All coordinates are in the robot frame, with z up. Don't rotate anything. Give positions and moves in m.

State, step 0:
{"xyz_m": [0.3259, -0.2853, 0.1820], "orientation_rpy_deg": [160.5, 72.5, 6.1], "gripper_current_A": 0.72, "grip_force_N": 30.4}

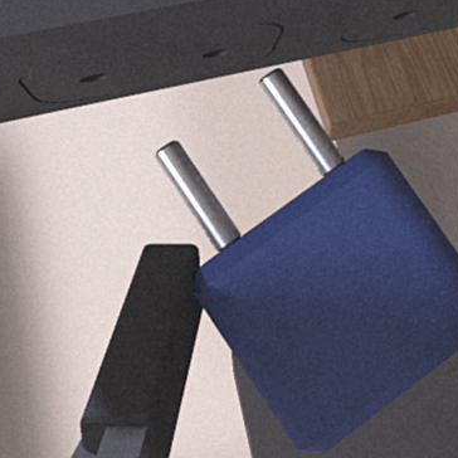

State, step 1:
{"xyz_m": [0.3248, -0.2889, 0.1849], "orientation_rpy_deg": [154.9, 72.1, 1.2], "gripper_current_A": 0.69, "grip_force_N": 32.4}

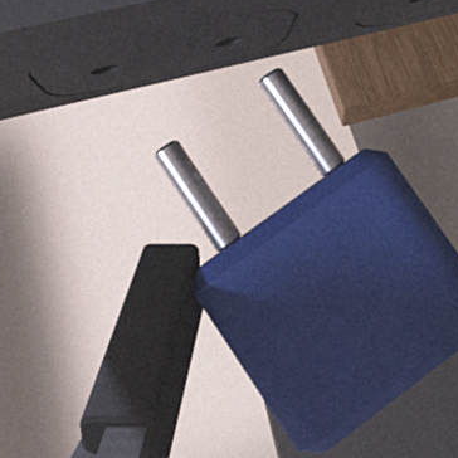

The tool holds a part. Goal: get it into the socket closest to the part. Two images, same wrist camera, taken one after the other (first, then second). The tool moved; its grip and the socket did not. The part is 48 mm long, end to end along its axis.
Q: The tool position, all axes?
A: [0.3248, -0.2889, 0.1849]
